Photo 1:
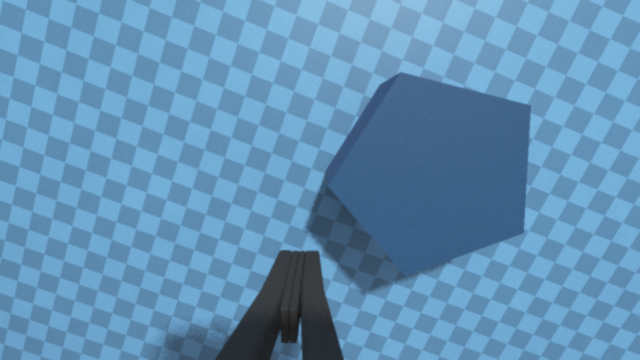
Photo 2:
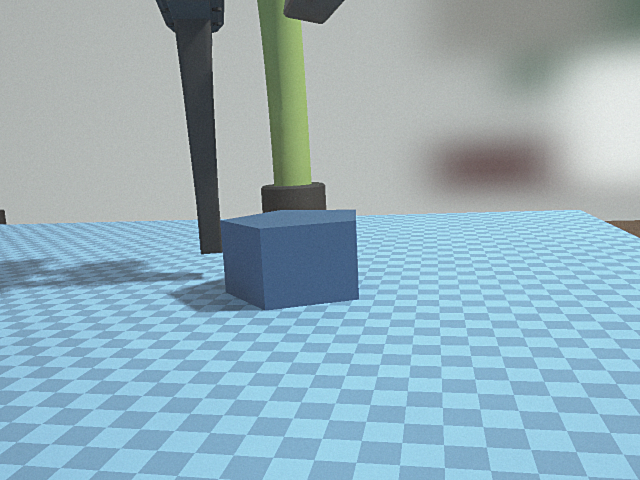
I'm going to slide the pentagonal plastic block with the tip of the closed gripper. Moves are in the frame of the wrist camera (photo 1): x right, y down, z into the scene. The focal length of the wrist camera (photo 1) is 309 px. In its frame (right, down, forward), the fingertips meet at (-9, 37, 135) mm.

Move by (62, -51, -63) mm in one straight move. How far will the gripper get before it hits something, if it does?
About 28 mm

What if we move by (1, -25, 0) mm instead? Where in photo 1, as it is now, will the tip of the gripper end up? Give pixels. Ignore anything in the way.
(301, 207)

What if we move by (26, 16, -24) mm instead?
(367, 326)
